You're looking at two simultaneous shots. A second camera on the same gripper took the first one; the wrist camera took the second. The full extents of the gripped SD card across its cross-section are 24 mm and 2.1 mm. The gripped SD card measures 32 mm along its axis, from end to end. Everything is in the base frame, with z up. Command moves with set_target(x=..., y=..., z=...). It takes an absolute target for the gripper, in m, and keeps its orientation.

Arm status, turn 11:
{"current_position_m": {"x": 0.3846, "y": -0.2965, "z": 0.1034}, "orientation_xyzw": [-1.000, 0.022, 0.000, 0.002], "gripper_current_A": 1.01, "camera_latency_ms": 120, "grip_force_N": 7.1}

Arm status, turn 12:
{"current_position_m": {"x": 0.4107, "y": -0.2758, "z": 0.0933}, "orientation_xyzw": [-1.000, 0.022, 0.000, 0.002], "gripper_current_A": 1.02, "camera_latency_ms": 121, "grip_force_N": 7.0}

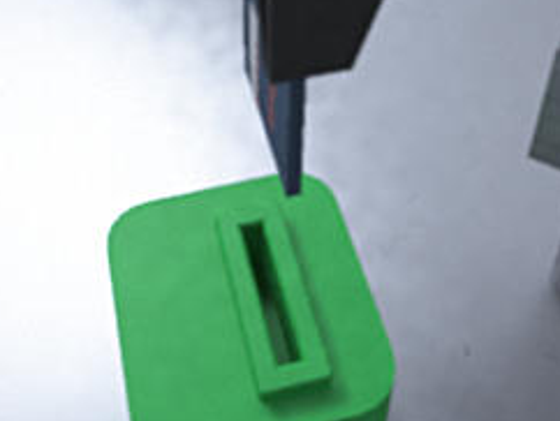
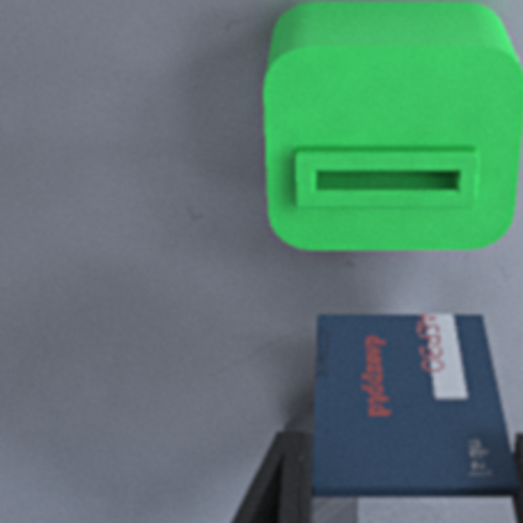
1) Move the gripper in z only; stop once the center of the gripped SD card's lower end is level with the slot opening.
set_target(x=0.4107, y=-0.2758, z=0.0530)

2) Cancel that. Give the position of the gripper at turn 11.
{"x": 0.3846, "y": -0.2965, "z": 0.1034}
